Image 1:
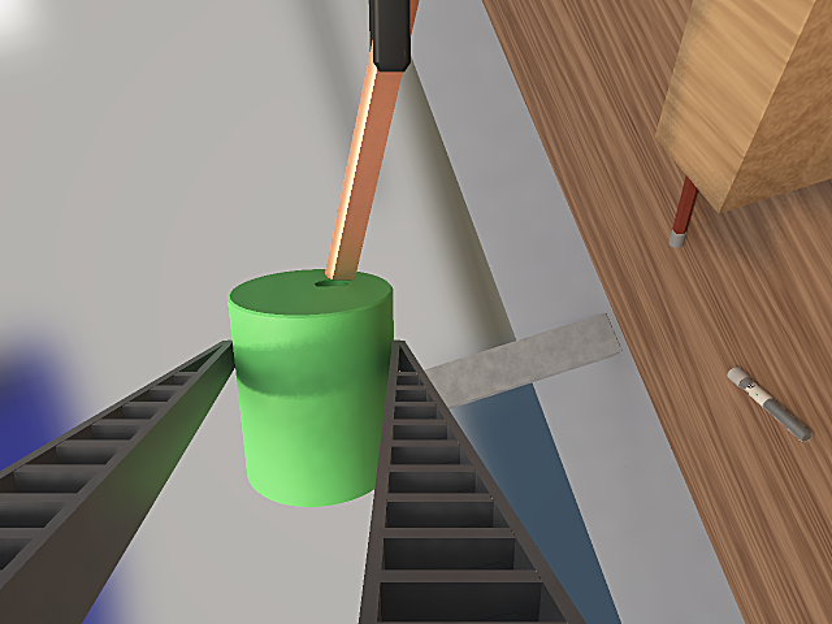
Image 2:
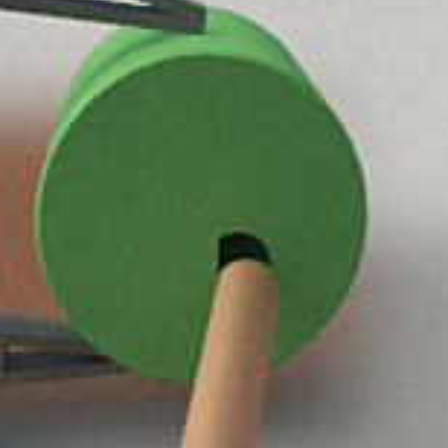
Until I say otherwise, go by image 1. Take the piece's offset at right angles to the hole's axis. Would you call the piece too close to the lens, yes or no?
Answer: No
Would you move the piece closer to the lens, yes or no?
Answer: Yes
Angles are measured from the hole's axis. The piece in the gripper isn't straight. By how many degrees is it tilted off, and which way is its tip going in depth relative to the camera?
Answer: 10°, tip away from the camera
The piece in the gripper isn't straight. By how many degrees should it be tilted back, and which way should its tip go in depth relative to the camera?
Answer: 10°, tip toward the camera
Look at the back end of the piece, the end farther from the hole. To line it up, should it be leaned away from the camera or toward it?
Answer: Away
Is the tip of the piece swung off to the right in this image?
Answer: No.
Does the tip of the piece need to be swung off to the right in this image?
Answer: Yes.
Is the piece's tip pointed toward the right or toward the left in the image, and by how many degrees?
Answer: Toward the left, 13°
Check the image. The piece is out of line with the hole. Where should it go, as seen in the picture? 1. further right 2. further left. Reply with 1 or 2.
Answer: 2
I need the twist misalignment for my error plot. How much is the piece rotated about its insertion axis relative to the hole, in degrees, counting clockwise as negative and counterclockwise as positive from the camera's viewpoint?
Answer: 25°
